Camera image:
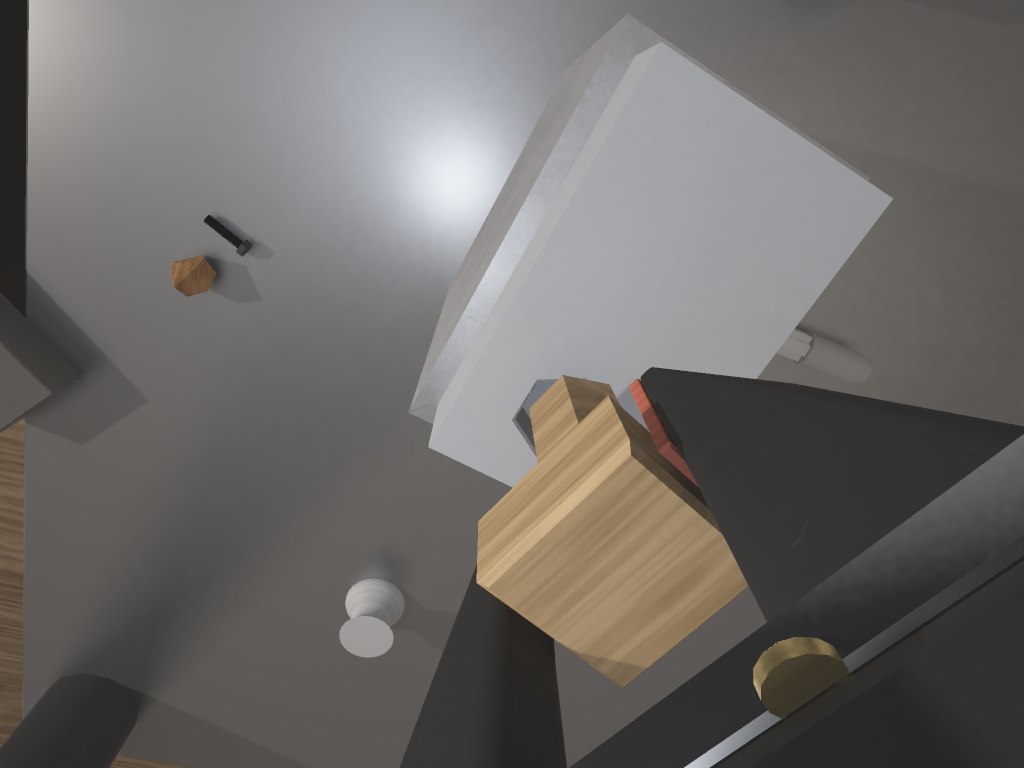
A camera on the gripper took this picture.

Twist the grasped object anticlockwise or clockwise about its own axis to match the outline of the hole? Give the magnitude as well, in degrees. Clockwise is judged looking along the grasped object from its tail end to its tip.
13° anticlockwise
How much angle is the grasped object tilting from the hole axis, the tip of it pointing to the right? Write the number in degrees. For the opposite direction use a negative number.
-1
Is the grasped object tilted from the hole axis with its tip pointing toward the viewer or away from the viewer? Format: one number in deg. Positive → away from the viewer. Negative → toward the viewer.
1
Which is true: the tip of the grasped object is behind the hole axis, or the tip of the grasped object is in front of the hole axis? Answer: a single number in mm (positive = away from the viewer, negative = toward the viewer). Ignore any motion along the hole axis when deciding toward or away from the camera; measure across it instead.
-3.2
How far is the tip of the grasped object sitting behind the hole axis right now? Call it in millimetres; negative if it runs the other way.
-3.2
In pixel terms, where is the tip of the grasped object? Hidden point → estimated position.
(575, 416)
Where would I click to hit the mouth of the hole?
(561, 419)
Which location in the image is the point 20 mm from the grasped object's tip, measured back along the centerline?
(591, 467)
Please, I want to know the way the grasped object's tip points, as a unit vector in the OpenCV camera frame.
[-0.03, -0.35, 0.94]
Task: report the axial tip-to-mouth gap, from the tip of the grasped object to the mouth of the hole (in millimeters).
6.6
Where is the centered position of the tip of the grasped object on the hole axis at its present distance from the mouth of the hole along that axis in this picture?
(565, 434)
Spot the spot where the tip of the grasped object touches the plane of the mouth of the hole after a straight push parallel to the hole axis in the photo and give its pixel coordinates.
(571, 402)
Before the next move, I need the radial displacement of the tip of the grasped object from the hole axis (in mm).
4.1
